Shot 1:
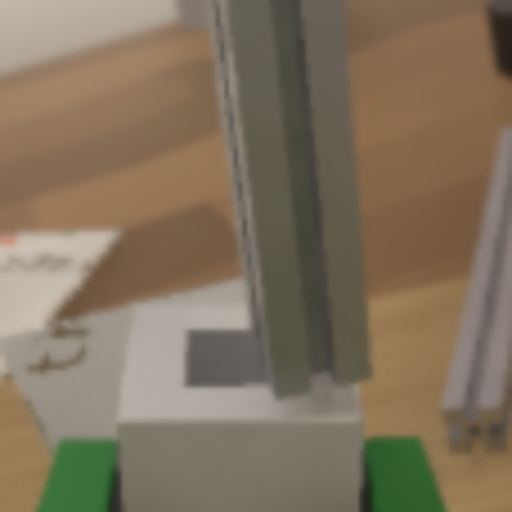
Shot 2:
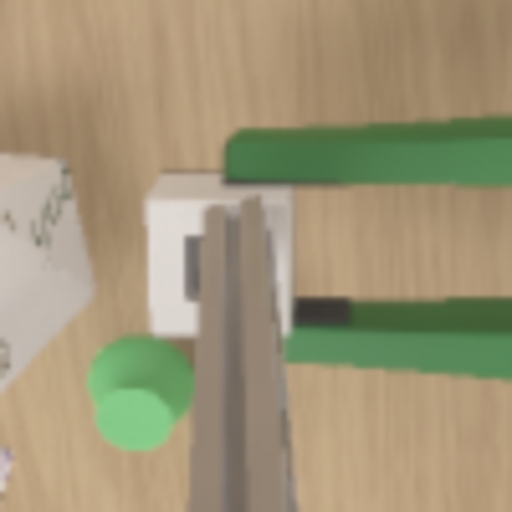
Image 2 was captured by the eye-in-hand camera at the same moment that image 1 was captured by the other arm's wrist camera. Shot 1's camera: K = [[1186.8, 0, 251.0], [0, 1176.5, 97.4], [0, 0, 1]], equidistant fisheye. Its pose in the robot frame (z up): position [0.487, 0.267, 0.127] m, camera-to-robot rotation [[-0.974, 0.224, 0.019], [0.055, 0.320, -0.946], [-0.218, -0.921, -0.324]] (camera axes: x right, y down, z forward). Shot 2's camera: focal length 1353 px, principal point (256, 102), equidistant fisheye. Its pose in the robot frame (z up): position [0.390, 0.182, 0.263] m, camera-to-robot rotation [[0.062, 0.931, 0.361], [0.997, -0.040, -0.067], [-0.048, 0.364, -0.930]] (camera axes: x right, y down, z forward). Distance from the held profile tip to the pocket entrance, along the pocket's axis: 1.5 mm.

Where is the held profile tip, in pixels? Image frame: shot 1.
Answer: (310, 362)

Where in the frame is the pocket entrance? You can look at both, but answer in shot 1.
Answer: (239, 357)

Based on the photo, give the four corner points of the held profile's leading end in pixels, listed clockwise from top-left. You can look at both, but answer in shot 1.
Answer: (252, 347), (343, 326), (372, 378), (275, 401)

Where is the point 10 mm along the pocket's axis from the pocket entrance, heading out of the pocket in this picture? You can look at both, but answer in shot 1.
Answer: (239, 274)

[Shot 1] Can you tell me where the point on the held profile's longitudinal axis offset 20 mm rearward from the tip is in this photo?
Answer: (293, 193)

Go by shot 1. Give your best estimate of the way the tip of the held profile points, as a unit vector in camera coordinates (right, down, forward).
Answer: [0.11, 0.91, 0.39]

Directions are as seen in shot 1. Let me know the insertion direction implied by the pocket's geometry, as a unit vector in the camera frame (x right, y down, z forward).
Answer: [0.00, 0.95, 0.32]

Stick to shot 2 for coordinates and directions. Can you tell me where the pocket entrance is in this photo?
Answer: (218, 268)

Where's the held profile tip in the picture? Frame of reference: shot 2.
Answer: (238, 228)

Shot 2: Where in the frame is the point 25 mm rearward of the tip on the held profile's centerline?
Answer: (240, 287)

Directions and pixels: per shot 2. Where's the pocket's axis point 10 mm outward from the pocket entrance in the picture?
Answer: (213, 285)

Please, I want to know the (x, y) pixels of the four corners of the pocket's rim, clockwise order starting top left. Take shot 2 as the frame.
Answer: (183, 235), (252, 235), (253, 301), (185, 300)

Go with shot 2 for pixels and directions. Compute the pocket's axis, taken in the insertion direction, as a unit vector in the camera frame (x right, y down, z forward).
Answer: [0.06, -0.15, 0.99]

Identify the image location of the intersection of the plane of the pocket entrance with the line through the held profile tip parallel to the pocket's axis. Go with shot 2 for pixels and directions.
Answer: (239, 226)

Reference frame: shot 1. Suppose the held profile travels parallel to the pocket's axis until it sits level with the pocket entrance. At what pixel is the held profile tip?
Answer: (310, 374)

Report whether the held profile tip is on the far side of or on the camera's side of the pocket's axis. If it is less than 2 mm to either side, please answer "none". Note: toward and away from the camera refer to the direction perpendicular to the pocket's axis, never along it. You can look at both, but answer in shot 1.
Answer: Camera's side

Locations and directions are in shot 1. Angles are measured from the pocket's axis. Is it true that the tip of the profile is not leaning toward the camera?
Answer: Yes

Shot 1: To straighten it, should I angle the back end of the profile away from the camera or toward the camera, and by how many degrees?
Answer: Away from the camera, 5 degrees

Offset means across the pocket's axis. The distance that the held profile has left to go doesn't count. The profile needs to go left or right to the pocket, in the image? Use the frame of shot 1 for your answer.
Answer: Left

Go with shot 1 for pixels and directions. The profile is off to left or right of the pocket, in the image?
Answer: Right

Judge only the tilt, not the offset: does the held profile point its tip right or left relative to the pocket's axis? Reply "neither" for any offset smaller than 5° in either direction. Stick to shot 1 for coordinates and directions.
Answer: Right

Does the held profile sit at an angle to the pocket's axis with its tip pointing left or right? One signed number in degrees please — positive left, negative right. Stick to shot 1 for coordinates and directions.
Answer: -6

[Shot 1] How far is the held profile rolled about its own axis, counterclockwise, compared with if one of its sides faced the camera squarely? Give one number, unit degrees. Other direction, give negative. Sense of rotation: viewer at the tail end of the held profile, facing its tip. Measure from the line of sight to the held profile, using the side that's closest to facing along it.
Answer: 12

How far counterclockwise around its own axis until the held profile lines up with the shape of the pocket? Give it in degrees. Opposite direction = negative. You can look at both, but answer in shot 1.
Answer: -12

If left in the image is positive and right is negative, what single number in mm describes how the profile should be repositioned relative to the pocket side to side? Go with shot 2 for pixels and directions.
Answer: +1.3 mm

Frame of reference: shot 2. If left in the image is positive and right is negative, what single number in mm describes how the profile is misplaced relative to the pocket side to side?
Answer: -1.3 mm

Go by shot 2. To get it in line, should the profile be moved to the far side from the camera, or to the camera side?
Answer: To the far side from the camera, 8.0 mm.

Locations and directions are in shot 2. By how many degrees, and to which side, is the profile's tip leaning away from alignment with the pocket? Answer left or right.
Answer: 6 degrees, left

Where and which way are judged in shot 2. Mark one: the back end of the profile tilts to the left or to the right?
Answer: right
